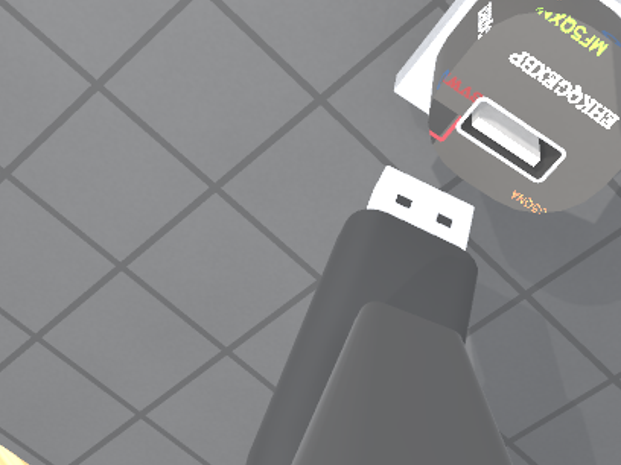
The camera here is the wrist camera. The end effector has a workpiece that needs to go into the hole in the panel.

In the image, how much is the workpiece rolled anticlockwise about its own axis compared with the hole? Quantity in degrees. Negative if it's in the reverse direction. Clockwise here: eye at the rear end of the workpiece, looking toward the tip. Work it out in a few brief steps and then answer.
Across its tip, its midline runs from [380, 177] to [467, 219]
Matched to the hole, that would run from [384, 171] to [462, 225]
So it's rolled about 11° anticlockwise
Answer: 11

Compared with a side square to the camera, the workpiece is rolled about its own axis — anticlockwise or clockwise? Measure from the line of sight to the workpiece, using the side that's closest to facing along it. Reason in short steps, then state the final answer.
Across its tip, its midline runs from [380, 177] to [467, 219]
Square to the camera, that would run from [377, 184] to [470, 211]
So it's rolled about 11° clockwise
Answer: clockwise

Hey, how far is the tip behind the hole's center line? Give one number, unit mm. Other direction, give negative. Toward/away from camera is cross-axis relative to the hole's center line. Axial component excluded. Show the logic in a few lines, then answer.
Tip at [423, 198], hole at [511, 140]
Gap along the axis ≈ 2.3 mm
Pushed straight in, it lands at [425, 188]
Its miss has a component of 50.7 px away from the viewer
Scale that way ≈ 6.97 px/mm
Offset = 50.7 / 6.97 = 7.3 mm
Answer: 7.3

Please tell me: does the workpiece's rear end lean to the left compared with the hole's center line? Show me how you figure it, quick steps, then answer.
Tip at [423, 198]
10 mm back along its center line: [409, 246]
If it were straight, that would be at [418, 245]
The difference has a component of 9.1 px to the left
At about 8.75 px/mm, that's 9.1 / 8.75 = 1.0 mm
Its rear end leans asin(1.0 / 10) = 6° that way, so its tip points to the right
Answer: yes
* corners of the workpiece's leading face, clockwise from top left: [387, 163], [475, 206], [459, 231], [373, 190]
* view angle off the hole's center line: 29°
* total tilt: 6°
